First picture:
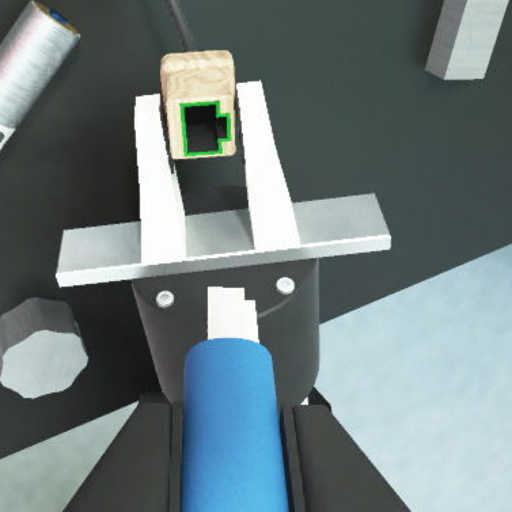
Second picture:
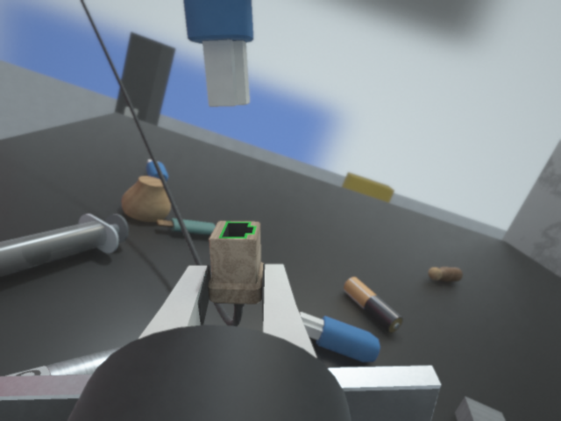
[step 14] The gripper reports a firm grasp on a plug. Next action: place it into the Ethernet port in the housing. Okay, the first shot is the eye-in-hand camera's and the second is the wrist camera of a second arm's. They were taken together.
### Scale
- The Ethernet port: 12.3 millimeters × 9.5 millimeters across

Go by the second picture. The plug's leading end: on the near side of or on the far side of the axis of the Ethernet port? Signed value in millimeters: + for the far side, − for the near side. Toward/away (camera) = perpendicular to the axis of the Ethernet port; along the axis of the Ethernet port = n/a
-15.7
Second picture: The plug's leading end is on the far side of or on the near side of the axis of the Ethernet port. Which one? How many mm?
15.7 mm to the near side
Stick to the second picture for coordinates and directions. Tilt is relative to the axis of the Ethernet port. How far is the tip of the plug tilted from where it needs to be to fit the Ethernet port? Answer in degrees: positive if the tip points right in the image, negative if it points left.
+2°
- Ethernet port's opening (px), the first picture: (201, 129)
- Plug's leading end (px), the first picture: (225, 309)
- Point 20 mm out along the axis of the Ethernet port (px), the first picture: (205, 177)
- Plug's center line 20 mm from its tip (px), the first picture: (228, 396)
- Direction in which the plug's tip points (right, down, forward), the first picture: [0.01, -0.55, 0.84]
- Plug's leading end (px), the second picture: (227, 104)
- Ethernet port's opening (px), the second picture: (235, 229)
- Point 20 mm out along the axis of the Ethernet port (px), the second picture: (233, 172)
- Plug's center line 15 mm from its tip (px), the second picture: (222, 41)
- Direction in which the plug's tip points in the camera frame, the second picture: [0.03, 0.94, 0.35]
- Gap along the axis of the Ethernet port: 42.0 mm
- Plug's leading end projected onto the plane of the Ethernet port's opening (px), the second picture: (234, 250)
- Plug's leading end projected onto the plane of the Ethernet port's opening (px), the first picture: (213, 184)
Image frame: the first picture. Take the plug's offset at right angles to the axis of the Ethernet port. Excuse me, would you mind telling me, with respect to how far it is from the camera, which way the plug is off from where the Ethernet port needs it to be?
Too far from the camera
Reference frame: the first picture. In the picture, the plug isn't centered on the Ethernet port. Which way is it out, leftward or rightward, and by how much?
Rightward, 1.7 mm
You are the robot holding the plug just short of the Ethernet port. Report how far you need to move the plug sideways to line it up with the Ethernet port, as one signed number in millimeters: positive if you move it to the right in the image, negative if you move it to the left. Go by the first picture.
-1.7 mm
